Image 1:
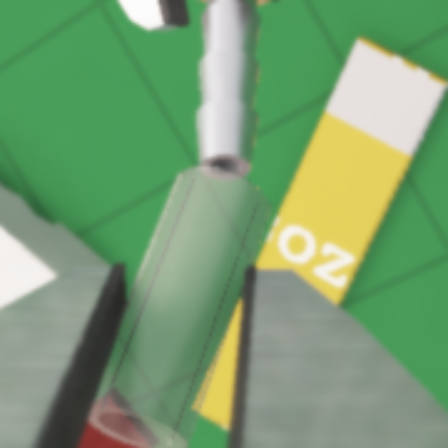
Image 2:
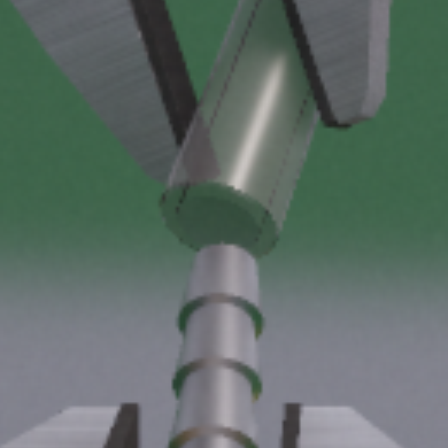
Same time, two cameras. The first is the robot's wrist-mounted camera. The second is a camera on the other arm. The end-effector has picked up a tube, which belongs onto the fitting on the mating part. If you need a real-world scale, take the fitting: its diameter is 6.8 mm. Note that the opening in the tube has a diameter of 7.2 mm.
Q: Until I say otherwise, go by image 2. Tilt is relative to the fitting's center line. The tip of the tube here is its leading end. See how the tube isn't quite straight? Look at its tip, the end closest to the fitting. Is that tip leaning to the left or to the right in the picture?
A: Left
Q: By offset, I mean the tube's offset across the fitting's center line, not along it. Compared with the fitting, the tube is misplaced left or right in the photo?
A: Left
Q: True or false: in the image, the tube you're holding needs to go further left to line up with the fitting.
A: False
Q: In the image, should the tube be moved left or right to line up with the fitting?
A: Right
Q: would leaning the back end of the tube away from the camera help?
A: yes
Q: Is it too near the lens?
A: Yes
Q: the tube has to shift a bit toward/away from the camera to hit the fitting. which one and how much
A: away, 1 mm
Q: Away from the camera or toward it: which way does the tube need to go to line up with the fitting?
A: away
